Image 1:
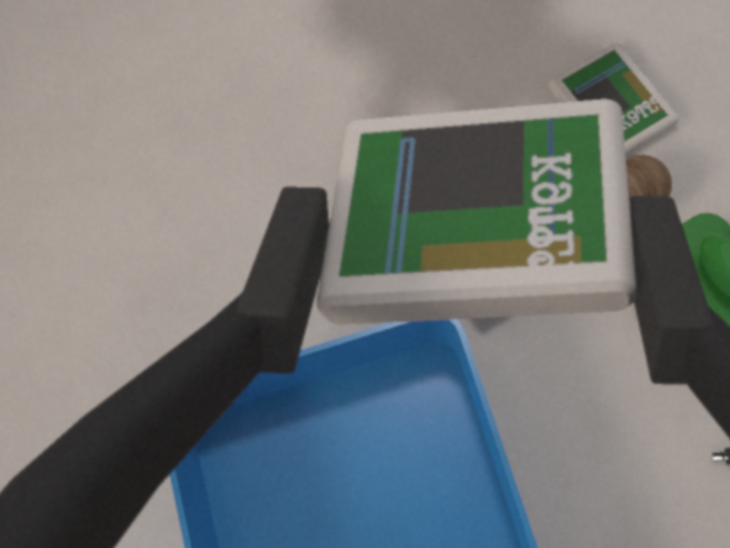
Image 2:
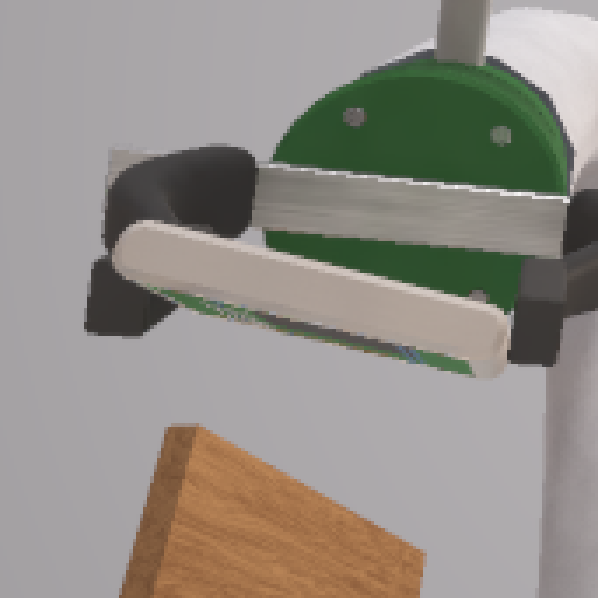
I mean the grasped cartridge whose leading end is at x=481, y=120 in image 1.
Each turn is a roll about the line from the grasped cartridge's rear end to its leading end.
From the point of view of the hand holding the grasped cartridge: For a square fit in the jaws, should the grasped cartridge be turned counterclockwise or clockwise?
clockwise

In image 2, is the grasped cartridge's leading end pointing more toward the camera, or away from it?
toward

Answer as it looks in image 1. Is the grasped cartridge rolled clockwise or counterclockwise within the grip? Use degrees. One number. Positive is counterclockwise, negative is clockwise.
10

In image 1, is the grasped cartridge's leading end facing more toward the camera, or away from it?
away

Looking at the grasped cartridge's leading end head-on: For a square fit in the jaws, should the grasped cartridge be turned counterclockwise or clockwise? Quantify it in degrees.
10° counterclockwise

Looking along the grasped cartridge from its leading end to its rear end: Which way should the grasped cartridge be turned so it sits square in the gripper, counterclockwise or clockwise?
counterclockwise
